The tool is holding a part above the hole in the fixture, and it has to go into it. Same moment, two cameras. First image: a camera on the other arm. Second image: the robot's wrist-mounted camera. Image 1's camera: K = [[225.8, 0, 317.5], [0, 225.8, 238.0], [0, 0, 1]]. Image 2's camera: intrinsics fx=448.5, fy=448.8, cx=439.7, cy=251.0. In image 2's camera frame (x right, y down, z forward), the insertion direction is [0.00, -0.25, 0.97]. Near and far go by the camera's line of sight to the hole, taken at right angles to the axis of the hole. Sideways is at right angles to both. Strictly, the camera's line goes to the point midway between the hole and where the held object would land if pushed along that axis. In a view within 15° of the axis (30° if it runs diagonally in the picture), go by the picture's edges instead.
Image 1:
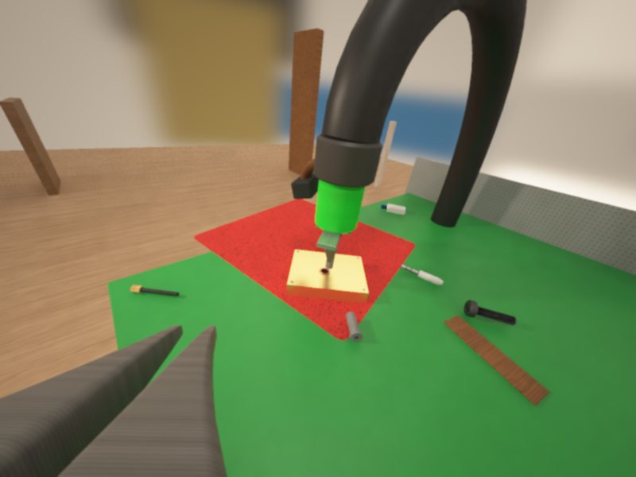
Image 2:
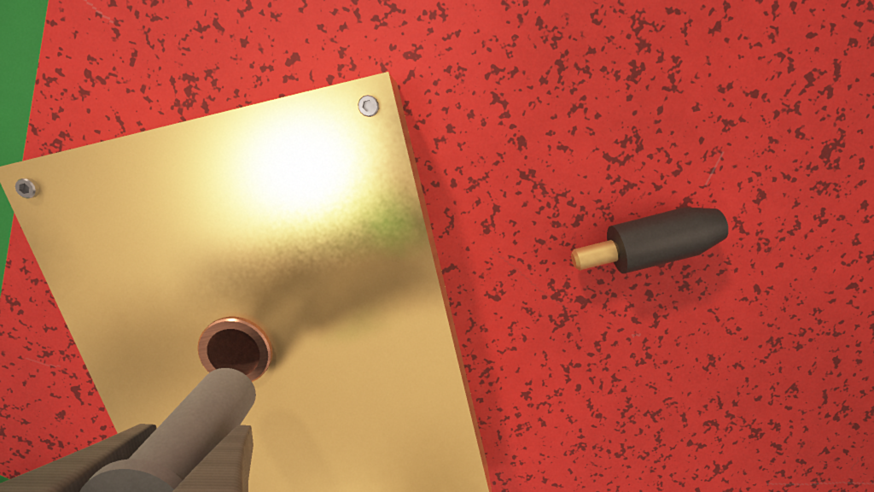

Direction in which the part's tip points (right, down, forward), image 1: [-0.11, 0.86, 0.50]
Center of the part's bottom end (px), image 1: (329, 266)
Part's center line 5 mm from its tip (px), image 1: (329, 263)

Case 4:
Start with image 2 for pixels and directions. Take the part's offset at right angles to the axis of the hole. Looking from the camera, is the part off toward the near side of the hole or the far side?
Far side

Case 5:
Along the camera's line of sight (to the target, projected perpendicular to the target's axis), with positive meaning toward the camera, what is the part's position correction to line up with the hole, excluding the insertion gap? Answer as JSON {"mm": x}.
{"mm": 2.4}
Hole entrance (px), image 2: (233, 353)
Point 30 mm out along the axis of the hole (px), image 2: (153, 438)
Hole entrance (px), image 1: (324, 270)
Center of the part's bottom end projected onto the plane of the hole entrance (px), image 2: (244, 373)

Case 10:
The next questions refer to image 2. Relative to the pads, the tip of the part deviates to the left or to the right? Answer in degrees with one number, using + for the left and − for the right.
1.9
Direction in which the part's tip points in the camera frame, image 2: [-0.02, -0.25, 0.97]
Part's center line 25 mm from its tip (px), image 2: (160, 478)
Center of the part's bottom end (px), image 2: (228, 392)
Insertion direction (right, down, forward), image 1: [-0.11, 0.85, 0.51]
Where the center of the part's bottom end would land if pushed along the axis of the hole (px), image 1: (328, 271)
